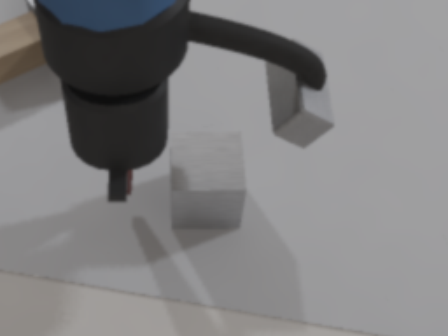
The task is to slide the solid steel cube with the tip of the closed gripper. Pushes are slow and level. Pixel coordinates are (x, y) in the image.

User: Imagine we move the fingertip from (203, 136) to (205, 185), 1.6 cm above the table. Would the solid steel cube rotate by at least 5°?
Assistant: No
